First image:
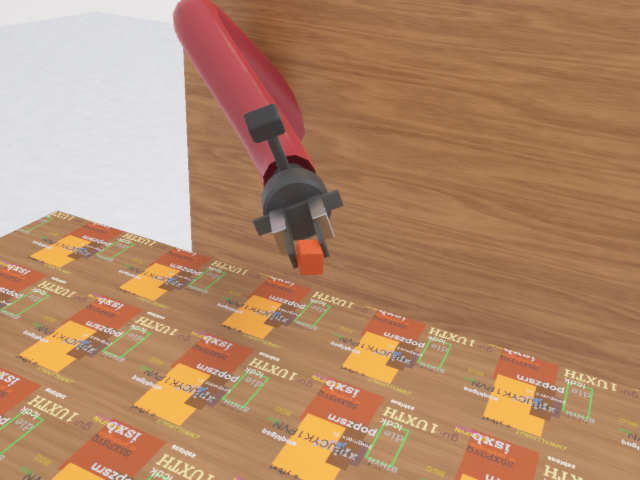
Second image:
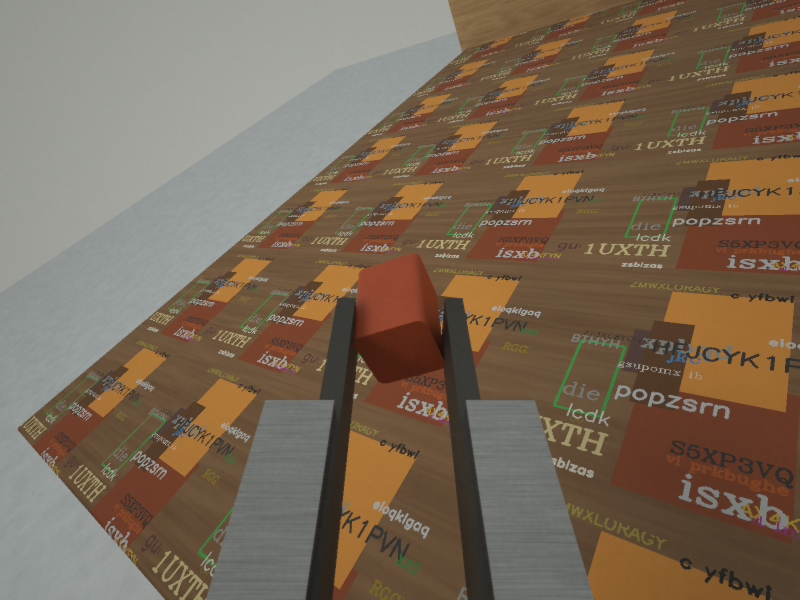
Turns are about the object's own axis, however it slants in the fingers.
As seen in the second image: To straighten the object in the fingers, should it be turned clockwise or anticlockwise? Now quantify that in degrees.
21.3 degrees clockwise

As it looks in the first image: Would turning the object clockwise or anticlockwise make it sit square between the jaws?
Anticlockwise

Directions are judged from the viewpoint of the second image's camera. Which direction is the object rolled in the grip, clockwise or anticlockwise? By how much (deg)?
21.3 degrees anticlockwise

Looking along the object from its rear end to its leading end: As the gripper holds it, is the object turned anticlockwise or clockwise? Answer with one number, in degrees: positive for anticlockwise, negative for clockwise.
21.3
